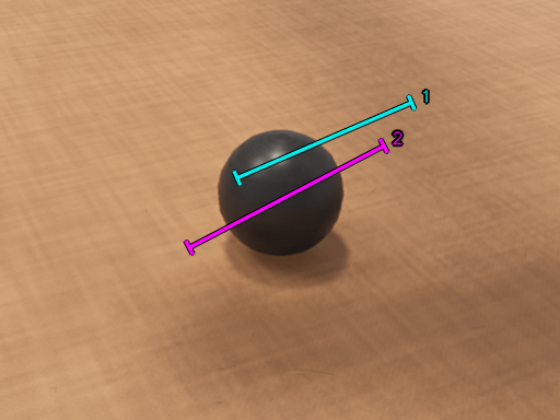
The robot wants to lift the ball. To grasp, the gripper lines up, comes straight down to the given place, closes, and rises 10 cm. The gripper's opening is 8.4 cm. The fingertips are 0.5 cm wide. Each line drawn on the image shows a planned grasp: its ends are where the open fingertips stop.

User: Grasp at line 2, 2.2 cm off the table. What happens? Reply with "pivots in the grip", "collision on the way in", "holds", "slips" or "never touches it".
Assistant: holds
